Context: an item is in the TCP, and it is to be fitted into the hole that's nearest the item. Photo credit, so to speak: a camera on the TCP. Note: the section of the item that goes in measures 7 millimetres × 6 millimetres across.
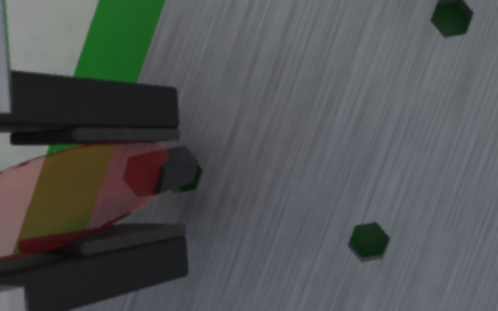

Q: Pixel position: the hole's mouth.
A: (181, 173)

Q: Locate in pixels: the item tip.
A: (180, 165)

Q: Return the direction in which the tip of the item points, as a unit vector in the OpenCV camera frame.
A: [0.17, -0.16, 0.97]

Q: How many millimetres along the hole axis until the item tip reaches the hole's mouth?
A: 3.5 mm

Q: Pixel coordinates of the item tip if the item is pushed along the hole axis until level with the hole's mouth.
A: (187, 164)

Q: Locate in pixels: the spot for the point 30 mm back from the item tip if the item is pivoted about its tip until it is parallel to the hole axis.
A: (88, 171)

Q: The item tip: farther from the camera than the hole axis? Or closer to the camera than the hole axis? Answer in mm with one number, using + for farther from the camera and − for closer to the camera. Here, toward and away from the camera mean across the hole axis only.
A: -1.1

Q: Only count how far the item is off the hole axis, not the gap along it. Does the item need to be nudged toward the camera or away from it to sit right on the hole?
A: Away from it

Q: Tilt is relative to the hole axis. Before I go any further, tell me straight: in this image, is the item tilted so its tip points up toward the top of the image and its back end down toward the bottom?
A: Yes

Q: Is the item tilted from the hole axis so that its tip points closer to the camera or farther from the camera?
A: Closer

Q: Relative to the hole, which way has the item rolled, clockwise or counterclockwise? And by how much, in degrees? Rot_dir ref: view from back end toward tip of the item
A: 0°

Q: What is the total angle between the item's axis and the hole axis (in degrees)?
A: 12°
